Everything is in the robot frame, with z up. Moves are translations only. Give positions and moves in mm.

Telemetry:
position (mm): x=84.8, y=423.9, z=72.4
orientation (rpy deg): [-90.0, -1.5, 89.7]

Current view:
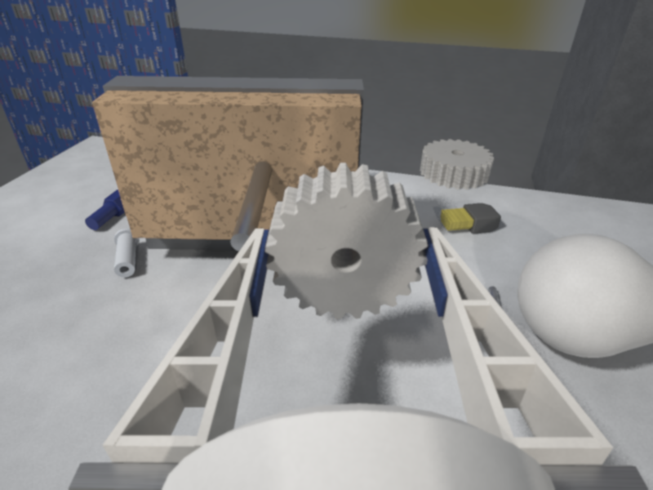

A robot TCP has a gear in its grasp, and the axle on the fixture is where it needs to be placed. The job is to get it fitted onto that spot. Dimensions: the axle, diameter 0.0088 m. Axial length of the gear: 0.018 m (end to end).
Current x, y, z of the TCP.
x=84.8, y=423.9, z=72.4
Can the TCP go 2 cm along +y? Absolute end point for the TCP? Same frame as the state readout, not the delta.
x=84.8, y=443.9, z=72.4
